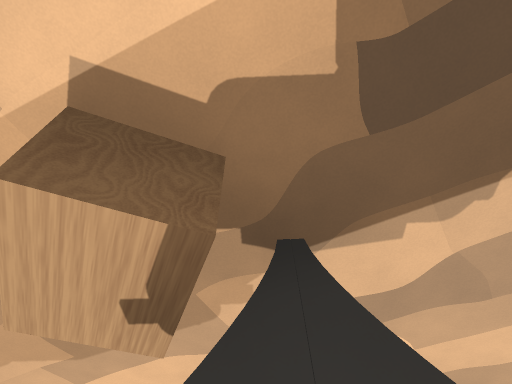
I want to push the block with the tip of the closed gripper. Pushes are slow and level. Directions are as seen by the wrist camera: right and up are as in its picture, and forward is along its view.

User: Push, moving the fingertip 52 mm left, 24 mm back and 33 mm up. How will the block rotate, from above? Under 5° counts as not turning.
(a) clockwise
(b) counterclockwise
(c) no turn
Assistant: b

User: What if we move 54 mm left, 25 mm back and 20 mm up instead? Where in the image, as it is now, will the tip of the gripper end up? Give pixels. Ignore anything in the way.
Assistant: [130, 204]
